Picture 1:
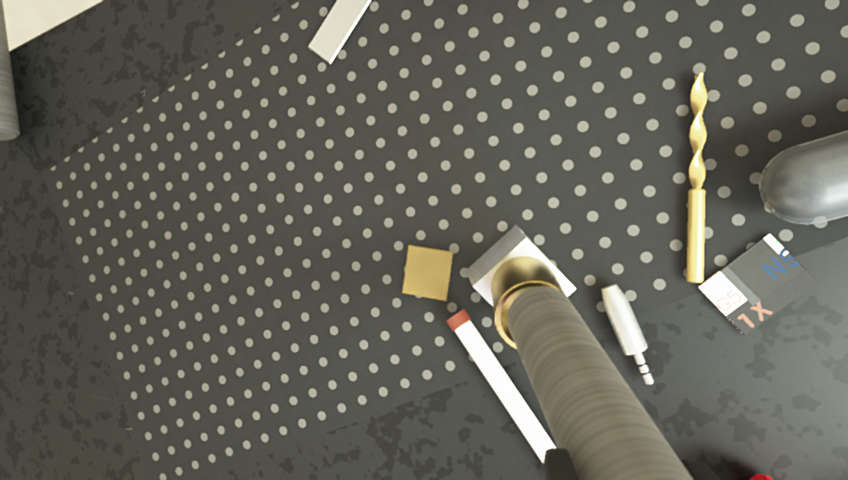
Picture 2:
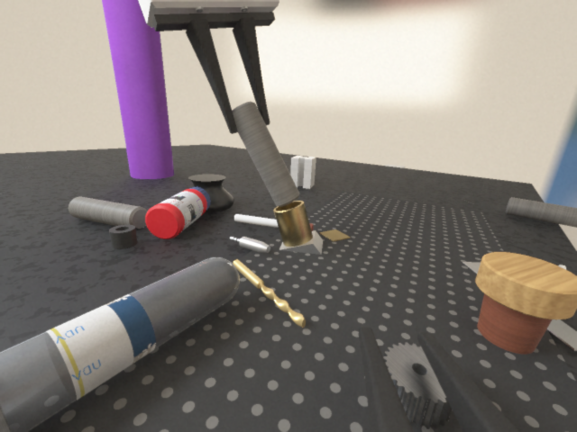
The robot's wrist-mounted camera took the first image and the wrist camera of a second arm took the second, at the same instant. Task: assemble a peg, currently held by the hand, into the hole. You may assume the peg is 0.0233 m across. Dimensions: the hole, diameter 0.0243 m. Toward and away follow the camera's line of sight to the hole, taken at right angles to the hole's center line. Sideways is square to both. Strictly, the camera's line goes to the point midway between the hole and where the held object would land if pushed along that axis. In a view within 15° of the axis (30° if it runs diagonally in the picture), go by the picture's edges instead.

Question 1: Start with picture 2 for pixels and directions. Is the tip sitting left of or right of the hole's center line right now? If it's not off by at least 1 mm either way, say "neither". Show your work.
Tip at (288, 201), hole at (288, 206)
Gap along the axis ≈ 4.7 mm
Pushed straight in, it lands at (290, 206)
Its miss has a component of 1.6 px right
Scale that way ≈ 1.13 px/mm
Offset = 1.6 / 1.13 = 1.4 mm
So: right

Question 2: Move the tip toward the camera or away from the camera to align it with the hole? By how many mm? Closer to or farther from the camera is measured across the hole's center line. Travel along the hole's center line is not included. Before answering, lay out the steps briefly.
Picture 2: tip at (288, 201), hole at (288, 206)
Picture 1: tip at (538, 313), hole at (534, 318)
Let g be the gap along the axis, d the offset away from picture 2's camera, and s the offset to the right in picture 2
s ≈ 1.4 mm
In picture 2 it looks 3.7 mm out along the axis: 0.97 g + 0.23 d = 3.7
In picture 1 it looks 1.8 mm across the axis (right is positive): -0.78 d - 0.62 s = 1.8
Solving: g = 4.6 mm, d = -3.4 mm
So: away, 3.4 mm

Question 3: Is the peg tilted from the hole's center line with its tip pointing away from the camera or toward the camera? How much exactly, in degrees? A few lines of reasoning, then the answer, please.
If it were straight, the peg would be seen about 77° from end-on
It's seen about 80° from end-on
Its rear end leans 80 - 77 = 3° away from the camera, so its tip points toward the camera
So: toward, 3°

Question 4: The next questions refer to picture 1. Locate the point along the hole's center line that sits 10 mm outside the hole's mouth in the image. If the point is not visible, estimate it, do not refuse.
(537, 329)

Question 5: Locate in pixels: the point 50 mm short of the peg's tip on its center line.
(589, 409)

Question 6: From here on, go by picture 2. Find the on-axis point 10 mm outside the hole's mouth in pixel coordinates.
(285, 195)

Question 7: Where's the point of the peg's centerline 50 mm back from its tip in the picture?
(262, 148)

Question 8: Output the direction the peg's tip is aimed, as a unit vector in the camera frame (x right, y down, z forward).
[0.45, 0.87, 0.22]

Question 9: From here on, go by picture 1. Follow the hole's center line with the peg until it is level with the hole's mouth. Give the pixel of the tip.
(536, 308)

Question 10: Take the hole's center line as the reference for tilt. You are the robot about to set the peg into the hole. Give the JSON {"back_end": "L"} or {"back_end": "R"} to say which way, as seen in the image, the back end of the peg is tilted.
{"back_end": "R"}

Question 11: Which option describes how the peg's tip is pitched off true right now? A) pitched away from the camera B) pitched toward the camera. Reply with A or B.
B

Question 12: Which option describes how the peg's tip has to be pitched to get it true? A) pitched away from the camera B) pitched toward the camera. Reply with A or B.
A
